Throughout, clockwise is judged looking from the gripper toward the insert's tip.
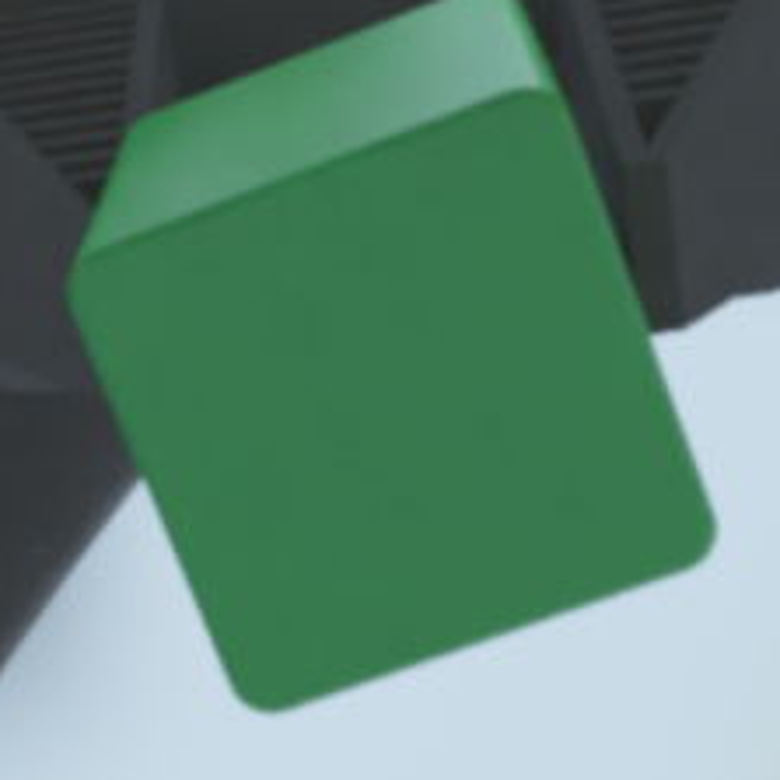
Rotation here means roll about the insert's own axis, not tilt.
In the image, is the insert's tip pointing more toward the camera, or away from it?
toward
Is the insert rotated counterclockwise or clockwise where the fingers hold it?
clockwise
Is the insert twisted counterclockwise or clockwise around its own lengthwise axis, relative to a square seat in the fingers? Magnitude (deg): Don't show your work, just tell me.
clockwise, 13 degrees
